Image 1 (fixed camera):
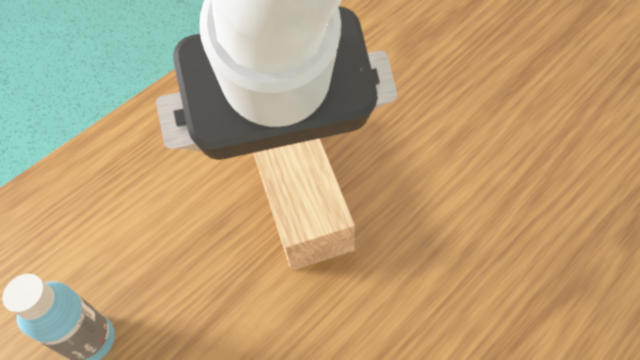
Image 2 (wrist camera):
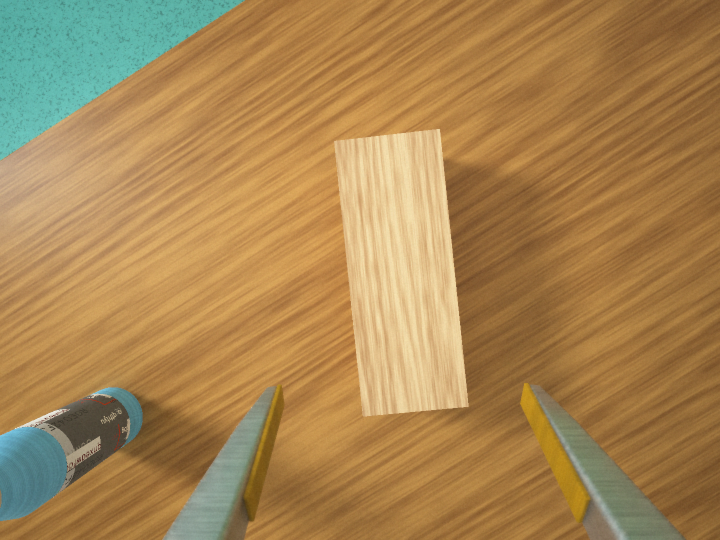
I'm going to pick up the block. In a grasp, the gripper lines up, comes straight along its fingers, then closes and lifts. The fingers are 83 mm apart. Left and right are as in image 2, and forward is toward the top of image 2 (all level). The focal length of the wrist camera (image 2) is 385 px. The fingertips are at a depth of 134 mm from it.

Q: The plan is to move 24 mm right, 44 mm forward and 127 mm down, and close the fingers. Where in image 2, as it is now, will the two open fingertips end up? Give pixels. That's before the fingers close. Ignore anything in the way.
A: (360, 268) and (483, 266)

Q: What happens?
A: A finger hits the block on the way in.

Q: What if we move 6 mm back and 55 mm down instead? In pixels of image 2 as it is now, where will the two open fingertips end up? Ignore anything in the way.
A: (307, 370) and (477, 369)

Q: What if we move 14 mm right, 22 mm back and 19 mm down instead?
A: (328, 432) and (537, 432)

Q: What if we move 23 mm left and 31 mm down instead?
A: (247, 370) and (439, 368)

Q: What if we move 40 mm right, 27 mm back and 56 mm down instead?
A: (389, 412) and (559, 411)

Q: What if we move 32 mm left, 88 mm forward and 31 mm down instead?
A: (225, 166) and (417, 162)

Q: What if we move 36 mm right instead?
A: (386, 396) and (628, 394)

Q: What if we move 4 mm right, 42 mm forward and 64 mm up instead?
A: (225, 281) and (684, 274)

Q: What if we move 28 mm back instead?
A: (283, 472) and (521, 472)
